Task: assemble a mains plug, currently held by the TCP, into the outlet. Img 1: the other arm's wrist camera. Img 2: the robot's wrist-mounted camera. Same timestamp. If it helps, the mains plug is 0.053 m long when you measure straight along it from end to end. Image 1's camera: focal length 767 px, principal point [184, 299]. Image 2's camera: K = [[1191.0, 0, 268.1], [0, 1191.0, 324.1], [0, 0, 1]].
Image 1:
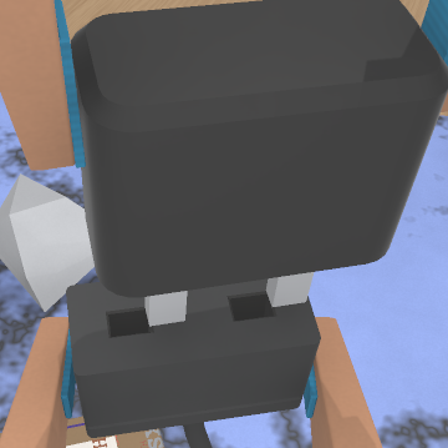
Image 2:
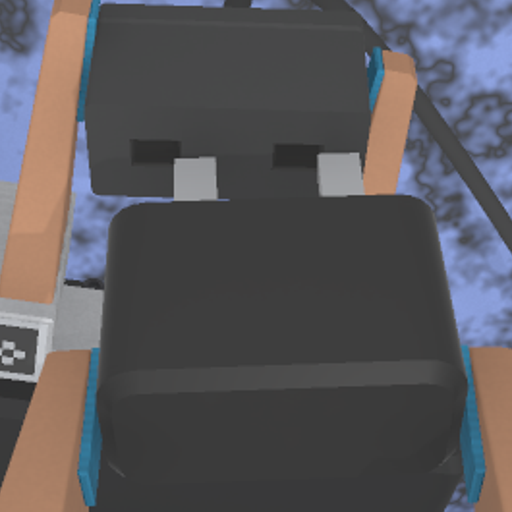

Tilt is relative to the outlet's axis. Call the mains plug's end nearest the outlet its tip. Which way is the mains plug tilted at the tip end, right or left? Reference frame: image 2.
Left
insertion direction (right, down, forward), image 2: [0.00, -0.77, 0.64]
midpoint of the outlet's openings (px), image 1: [191, 313]
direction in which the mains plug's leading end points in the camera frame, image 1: [-0.04, 0.61, 0.79]
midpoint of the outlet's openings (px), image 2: [227, 155]
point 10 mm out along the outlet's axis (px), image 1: [192, 280]
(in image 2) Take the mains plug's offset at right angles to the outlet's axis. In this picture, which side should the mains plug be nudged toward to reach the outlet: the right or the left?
It should be nudged toward the left.
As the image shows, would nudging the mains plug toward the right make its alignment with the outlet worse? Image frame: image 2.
Yes
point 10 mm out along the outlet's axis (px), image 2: [226, 200]
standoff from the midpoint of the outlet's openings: 1.3 mm
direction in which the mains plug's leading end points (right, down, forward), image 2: [-0.04, -0.73, 0.68]
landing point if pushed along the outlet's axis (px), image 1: [225, 310]
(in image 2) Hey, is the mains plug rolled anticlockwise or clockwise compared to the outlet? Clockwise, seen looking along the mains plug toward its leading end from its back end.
anticlockwise
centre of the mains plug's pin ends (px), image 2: [266, 163]
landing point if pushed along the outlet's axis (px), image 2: [266, 158]
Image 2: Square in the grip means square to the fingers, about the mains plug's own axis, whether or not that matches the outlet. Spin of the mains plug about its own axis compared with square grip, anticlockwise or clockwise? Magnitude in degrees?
0°
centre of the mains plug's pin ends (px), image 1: [226, 306]
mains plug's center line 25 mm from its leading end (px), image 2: [273, 277]
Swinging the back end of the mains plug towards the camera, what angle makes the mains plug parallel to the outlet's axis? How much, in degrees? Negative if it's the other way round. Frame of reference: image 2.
-3
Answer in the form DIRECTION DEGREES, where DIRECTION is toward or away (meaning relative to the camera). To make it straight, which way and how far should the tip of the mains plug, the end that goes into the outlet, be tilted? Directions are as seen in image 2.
toward 3
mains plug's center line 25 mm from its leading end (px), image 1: [239, 206]
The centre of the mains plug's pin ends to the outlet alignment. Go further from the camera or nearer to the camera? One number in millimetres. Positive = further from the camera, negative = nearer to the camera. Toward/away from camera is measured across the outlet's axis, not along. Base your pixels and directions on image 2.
-0.4
